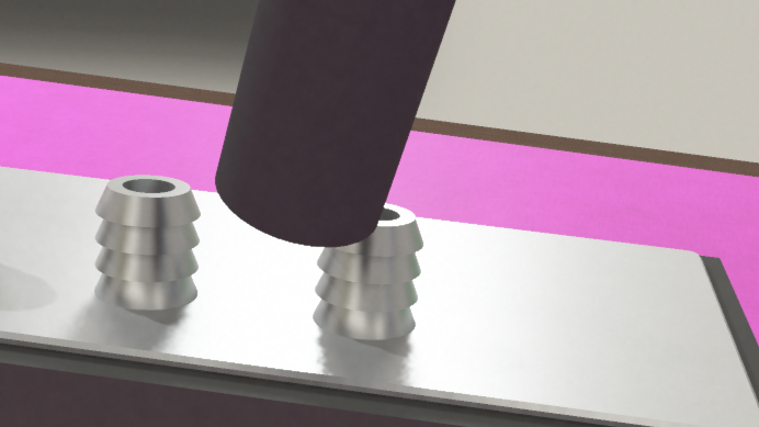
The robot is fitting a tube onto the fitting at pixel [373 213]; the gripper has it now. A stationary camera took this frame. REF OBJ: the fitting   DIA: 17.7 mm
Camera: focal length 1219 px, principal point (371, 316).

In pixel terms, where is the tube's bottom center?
(297, 198)
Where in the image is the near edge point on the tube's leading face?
(286, 243)
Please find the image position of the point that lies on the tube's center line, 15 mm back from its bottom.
(326, 100)
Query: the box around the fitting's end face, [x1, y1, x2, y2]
[332, 201, 415, 226]
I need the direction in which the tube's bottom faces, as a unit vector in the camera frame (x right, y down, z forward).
[-0.28, 0.77, 0.57]
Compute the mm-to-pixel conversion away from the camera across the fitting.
1.7
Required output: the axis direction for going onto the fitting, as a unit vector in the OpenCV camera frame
[-0.09, 0.93, 0.36]
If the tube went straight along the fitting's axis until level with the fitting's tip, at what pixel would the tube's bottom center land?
(292, 280)
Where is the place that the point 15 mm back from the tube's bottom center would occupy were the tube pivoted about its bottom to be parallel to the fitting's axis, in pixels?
(305, 86)
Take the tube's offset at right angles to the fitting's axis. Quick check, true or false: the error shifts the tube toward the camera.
True
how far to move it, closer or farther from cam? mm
farther, 36.0 mm
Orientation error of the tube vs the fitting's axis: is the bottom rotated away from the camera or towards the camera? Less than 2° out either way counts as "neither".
Away
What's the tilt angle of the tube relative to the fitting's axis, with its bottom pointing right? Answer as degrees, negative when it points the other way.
-11
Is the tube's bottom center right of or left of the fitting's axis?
Left
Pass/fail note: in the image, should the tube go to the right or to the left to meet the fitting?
To the right
